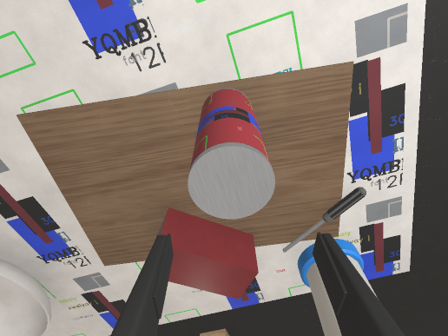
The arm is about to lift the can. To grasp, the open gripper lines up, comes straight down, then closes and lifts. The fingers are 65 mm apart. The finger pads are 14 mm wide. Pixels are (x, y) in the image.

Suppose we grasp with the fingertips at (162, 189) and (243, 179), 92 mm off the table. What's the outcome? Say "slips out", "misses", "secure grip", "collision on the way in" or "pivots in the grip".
collision on the way in
